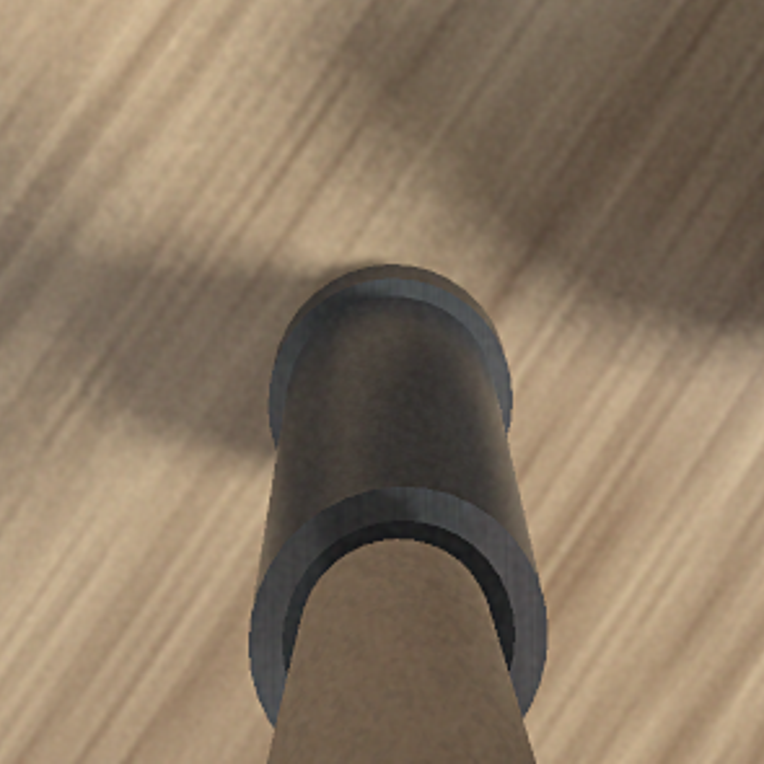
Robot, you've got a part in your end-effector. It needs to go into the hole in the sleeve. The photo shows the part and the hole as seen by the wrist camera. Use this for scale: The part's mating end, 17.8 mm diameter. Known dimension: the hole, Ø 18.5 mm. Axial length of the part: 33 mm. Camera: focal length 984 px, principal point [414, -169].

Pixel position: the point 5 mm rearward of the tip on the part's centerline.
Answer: [397, 696]

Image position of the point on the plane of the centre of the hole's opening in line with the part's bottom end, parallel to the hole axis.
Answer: [394, 576]

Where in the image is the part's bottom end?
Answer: [395, 637]

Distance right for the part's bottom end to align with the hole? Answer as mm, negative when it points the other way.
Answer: 0.3

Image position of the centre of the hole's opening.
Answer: [399, 638]

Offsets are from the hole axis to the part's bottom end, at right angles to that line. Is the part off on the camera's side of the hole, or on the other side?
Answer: the camera's side

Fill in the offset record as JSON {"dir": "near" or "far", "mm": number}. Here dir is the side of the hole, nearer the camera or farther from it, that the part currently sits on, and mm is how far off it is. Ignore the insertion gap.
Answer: {"dir": "near", "mm": 4.9}

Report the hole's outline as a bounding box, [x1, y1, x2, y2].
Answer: [283, 521, 514, 757]

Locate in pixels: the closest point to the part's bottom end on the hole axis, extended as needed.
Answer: [401, 705]

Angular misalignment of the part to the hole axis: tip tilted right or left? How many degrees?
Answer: 0.0 degrees

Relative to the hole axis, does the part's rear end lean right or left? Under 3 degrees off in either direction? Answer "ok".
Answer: ok
